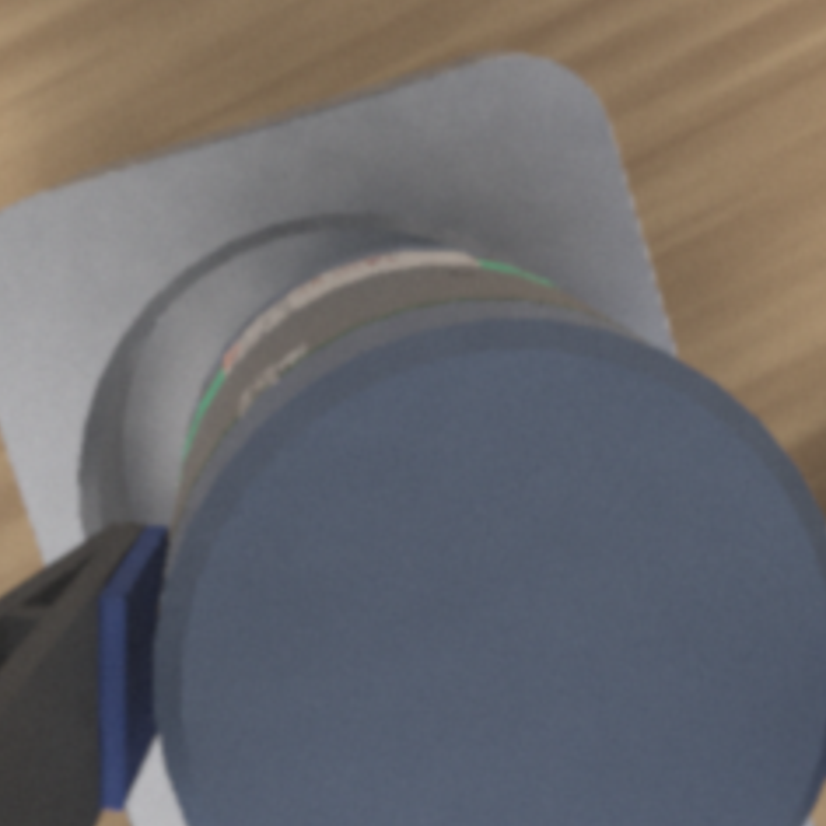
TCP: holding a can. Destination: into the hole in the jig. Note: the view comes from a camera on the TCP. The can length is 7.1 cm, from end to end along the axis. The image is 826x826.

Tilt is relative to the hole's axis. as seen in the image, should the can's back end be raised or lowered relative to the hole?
it should be lowered.
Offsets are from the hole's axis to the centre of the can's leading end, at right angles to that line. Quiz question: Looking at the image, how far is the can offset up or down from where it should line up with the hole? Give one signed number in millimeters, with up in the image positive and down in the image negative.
+4.3 mm
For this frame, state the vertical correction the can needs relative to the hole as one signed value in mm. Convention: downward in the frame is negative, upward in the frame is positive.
-4.3 mm
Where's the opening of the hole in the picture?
[355, 487]
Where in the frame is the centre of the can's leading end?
[417, 475]
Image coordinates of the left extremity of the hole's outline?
[95, 489]
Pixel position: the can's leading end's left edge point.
[200, 481]
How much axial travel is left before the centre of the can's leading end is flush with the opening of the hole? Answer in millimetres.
Hard to tell when looking along the axis: probably 0 to 23 mm. A look from the side would settle it.
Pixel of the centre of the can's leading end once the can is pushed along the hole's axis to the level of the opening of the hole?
[416, 450]
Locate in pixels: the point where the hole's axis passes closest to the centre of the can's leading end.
[352, 515]
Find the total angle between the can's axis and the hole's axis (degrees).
6
